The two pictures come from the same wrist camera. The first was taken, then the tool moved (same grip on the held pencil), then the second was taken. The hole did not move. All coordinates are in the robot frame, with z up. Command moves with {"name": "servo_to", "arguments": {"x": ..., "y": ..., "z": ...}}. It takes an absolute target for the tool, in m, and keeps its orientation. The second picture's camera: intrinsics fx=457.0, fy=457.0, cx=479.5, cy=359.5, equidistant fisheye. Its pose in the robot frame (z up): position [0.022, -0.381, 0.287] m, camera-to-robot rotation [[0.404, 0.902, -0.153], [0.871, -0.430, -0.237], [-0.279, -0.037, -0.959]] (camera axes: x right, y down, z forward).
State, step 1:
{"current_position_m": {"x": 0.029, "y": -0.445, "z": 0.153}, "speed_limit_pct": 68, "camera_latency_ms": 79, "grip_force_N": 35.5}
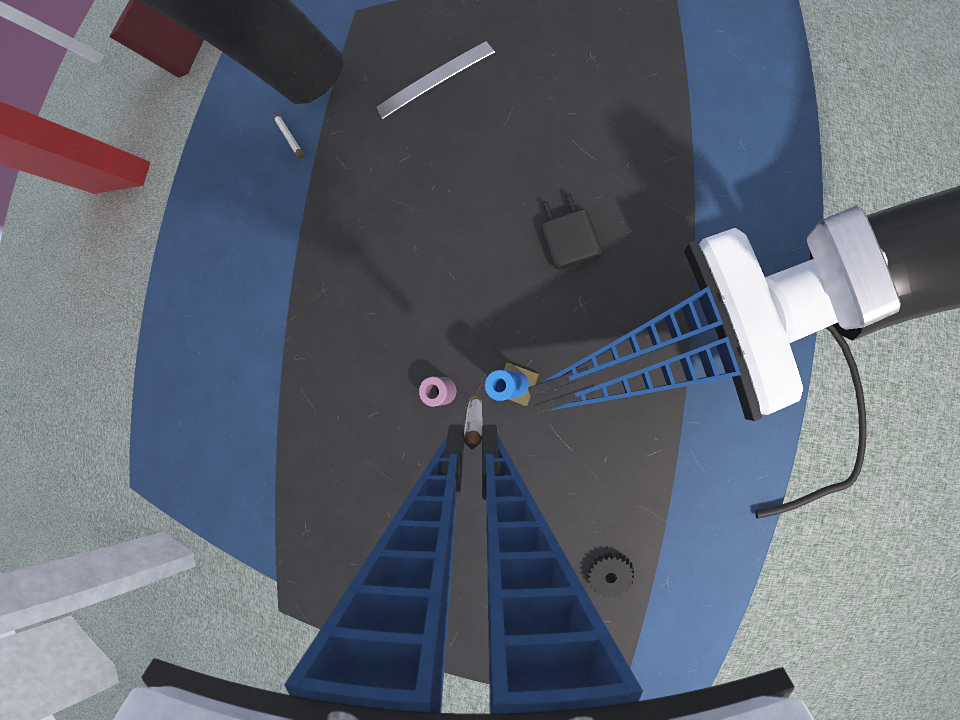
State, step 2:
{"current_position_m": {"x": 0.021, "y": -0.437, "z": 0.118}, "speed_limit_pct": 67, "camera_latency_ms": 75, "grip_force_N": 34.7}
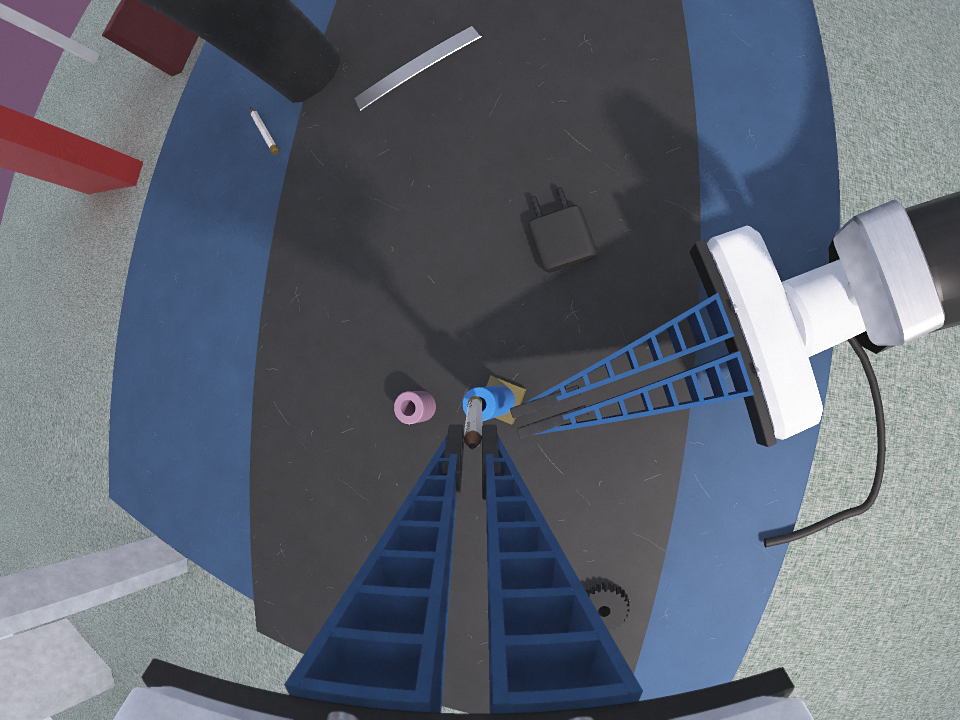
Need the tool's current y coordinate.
-0.437 m
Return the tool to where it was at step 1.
{"name": "servo_to", "arguments": {"x": 0.029, "y": -0.445, "z": 0.153}}
